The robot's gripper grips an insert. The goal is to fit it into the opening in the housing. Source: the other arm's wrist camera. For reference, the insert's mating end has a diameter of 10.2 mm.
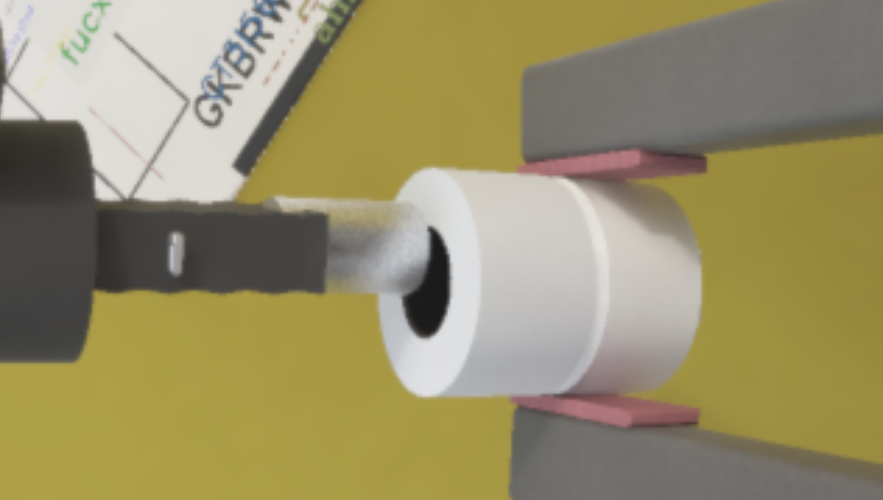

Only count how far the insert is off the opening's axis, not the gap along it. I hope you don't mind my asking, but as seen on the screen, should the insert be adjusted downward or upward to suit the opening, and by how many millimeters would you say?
Downward, 3.7 mm

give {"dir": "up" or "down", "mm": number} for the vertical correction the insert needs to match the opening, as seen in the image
{"dir": "down", "mm": 3.7}

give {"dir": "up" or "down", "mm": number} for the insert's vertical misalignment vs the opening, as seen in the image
{"dir": "up", "mm": 3.7}
